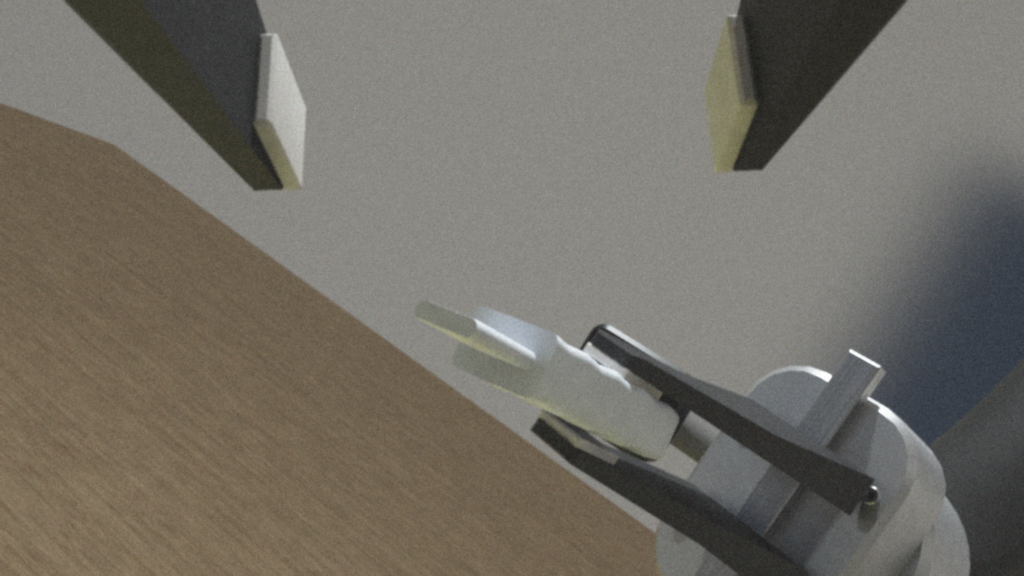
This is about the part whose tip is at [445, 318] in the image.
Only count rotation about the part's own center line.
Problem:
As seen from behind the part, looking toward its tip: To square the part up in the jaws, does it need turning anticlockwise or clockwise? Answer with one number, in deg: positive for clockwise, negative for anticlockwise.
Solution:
-12
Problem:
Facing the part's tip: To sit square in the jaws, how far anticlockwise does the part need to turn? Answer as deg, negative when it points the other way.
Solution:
-12
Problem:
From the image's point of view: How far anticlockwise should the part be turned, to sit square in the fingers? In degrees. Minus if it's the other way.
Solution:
-12
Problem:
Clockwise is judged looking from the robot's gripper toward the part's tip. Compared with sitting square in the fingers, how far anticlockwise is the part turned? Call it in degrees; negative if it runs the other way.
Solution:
-12
